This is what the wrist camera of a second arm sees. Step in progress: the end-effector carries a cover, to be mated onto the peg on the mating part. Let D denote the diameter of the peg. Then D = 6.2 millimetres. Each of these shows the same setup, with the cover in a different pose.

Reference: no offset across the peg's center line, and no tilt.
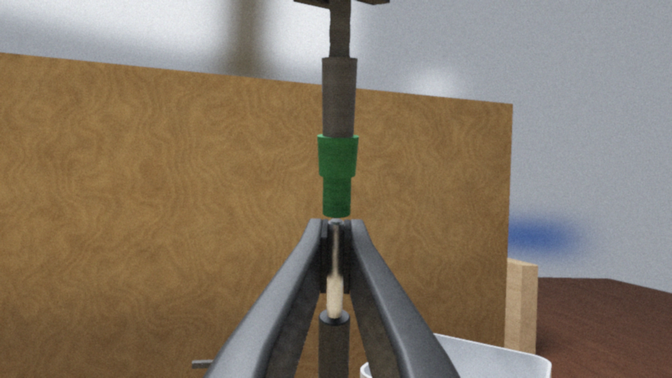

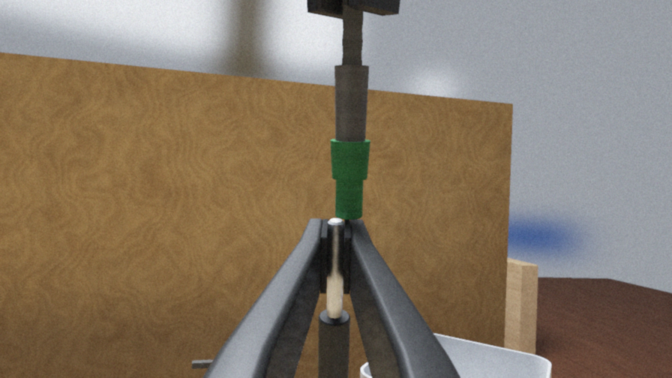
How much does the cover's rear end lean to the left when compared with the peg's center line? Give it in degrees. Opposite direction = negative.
0
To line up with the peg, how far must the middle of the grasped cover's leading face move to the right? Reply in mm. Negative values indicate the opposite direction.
-4.7
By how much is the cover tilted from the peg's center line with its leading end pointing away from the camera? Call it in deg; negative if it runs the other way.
-2

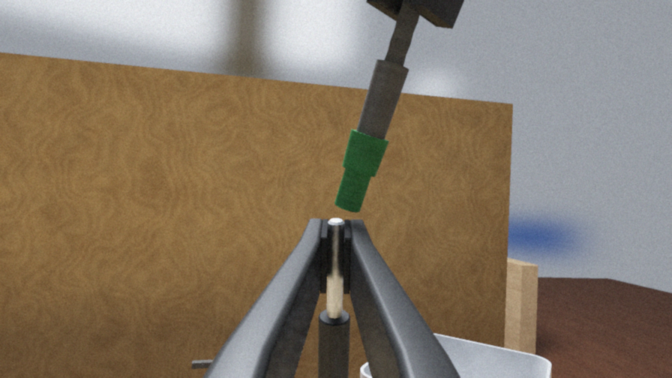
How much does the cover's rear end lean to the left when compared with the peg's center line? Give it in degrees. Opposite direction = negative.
-16
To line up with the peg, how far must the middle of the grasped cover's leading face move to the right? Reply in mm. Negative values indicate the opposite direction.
-4.0
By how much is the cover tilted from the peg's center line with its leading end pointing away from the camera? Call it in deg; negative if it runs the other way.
-3
